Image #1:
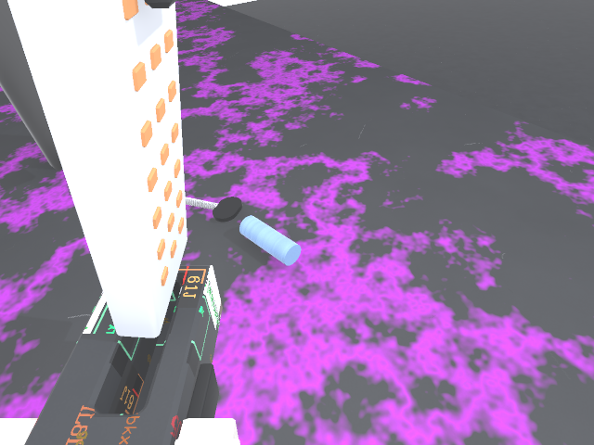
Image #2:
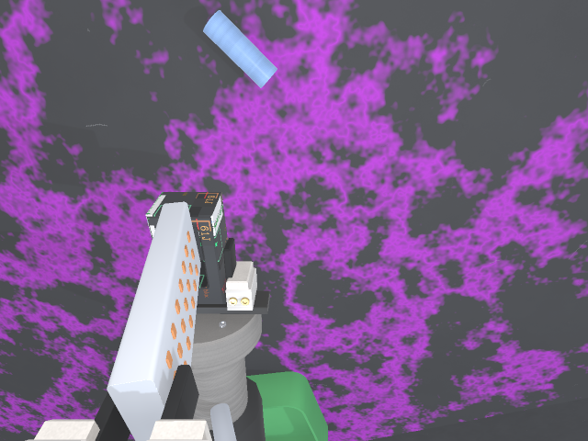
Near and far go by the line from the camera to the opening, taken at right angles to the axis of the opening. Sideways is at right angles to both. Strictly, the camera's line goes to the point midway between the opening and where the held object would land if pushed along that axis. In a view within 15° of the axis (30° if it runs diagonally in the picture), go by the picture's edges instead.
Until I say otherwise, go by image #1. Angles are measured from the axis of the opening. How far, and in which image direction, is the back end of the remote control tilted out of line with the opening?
8° to the right

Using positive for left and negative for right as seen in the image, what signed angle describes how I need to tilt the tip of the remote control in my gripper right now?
-8°

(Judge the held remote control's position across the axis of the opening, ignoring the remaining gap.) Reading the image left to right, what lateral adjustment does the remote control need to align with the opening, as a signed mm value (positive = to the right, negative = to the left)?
-11.1 mm

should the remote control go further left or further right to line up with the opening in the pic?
further left

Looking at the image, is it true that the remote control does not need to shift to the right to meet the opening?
Yes

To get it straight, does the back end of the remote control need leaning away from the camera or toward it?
Away from the camera

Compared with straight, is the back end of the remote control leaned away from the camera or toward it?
Toward the camera

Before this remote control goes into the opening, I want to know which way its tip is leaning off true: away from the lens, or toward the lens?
Away from the lens

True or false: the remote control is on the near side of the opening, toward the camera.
False
